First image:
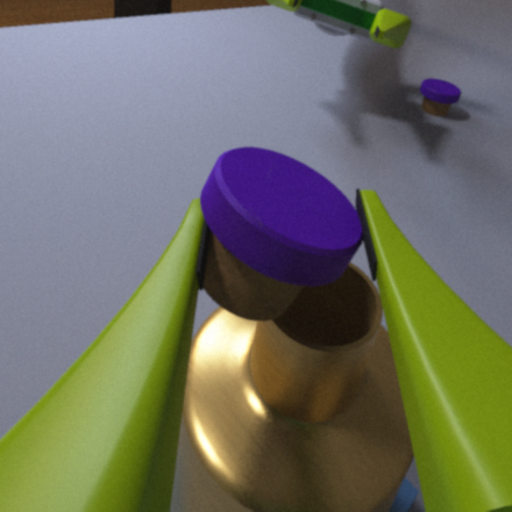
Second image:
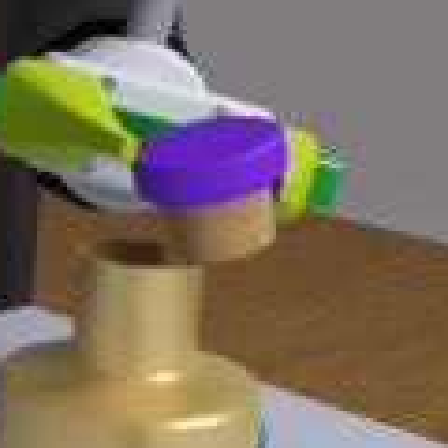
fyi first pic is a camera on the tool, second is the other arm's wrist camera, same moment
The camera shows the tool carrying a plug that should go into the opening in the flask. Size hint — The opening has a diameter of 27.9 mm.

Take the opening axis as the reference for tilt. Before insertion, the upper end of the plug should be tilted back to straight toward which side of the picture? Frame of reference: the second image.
Right
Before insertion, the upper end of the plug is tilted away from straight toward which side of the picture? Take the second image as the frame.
Left
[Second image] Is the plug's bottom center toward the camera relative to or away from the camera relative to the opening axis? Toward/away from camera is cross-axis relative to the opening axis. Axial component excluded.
Away
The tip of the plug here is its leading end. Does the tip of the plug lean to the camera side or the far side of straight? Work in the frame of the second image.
It leans to the far side, by 9.8°.
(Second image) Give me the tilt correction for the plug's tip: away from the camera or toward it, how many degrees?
Toward the camera, 9.8°
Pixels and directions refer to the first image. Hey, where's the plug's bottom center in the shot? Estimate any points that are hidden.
(244, 277)
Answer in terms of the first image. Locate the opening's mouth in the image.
(323, 296)
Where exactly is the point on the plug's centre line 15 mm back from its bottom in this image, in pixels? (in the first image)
(271, 230)
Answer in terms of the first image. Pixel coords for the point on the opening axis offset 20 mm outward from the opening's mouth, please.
(338, 235)
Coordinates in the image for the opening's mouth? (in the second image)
(141, 253)
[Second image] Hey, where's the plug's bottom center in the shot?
(224, 240)
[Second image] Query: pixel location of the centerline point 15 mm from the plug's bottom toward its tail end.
(214, 184)
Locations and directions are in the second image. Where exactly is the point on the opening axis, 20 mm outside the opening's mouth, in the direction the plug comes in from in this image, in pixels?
(149, 172)
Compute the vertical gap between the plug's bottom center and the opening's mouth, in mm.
4.2 mm
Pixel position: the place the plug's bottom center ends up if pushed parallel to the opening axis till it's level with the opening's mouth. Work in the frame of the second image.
(222, 257)
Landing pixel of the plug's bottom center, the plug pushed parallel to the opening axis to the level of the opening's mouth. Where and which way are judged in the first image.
(242, 290)
